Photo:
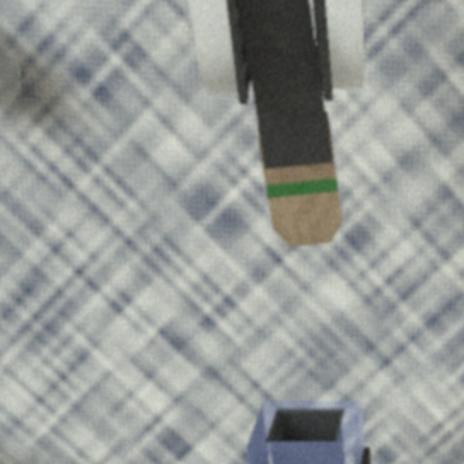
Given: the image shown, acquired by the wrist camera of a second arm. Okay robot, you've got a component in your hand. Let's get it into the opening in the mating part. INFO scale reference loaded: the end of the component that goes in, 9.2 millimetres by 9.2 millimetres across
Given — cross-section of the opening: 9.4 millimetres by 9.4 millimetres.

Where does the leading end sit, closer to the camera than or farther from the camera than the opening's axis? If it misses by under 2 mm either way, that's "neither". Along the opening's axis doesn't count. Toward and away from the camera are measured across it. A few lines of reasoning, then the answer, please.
Leading end at [310, 236], opening at [306, 424]
Gap along the axis ≈ 27.4 mm
Pushed straight in, it lands at [325, 411]
Its miss has a component of 11.8 px farther from the camera
Scale that way ≈ 3.13 px/mm
Offset = 11.8 / 3.13 = 3.8 mm
=> Farther
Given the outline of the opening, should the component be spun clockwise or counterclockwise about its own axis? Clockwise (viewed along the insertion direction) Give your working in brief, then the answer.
Across its leading end, its midline runs from [290, 238] to [329, 234]
Matched to the opening, that would run from [290, 236] to [329, 235]
So it's rolled about 9° counterclockwise
=> Clockwise
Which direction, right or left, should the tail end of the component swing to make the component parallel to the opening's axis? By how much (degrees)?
3° right
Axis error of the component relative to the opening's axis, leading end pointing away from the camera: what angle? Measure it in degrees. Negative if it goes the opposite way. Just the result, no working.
8
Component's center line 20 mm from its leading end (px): [288, 89]
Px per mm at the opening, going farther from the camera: 3.2
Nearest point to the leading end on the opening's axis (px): [288, 246]
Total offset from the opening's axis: 4.8 mm
